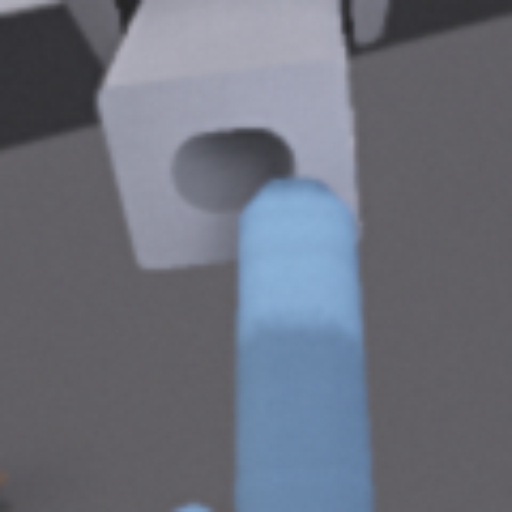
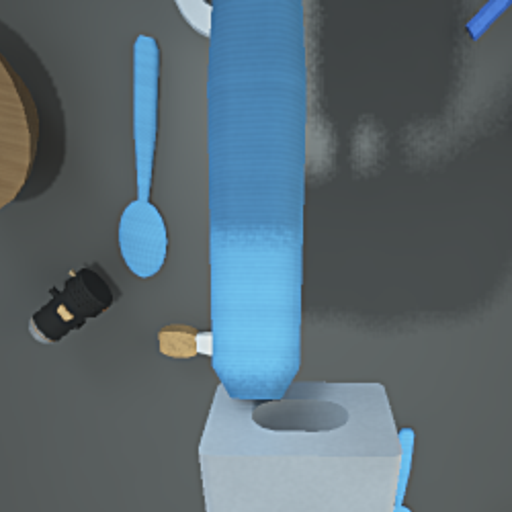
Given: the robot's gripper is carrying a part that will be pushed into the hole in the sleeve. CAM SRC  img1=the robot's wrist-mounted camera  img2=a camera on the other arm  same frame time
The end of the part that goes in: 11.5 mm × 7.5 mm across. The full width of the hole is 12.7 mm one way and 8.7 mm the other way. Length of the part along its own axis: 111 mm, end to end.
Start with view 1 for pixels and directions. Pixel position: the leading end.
(296, 194)
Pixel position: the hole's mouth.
(234, 171)
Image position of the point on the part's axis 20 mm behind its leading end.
(300, 354)
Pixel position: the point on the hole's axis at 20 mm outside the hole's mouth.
(220, 266)
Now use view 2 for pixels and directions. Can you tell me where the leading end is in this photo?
(255, 397)
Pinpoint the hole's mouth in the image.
(300, 414)
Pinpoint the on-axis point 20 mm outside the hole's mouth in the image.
(302, 248)
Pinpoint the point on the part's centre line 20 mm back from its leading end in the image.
(256, 233)
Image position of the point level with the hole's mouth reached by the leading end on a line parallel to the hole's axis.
(256, 404)
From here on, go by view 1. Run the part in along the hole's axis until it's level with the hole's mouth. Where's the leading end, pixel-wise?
(296, 190)
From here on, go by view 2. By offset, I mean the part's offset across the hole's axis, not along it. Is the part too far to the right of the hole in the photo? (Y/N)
N
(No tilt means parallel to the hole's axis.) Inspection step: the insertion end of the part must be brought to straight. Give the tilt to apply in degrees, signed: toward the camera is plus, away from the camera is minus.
-21°
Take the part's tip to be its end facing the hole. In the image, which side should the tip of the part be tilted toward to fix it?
Right
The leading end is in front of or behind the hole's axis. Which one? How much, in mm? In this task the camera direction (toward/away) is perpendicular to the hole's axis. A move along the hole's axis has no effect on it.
3.1 mm behind
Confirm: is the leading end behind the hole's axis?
Yes
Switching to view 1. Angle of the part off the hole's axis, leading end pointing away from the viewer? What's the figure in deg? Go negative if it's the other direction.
-21
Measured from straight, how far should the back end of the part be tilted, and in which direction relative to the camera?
21°, toward the camera
